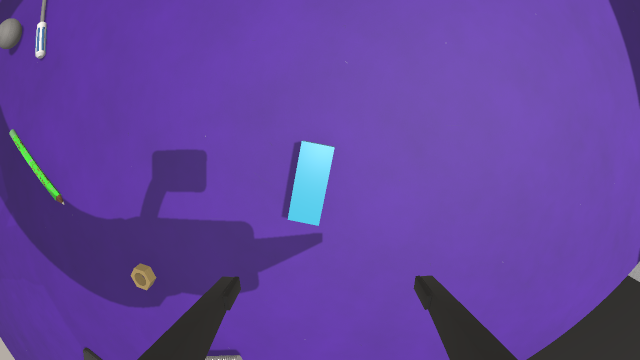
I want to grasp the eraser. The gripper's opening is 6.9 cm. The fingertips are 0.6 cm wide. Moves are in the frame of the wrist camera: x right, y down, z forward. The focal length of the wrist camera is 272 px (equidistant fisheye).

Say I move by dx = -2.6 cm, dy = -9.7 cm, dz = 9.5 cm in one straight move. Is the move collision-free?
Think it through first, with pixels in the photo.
Path of the gripper's tip: [327, 285] to [288, 103]
Height above the table: 8.4 cm to -2.6 cm
After 10.6 cm, a finger hits the table at [348, 121].
Answer: No
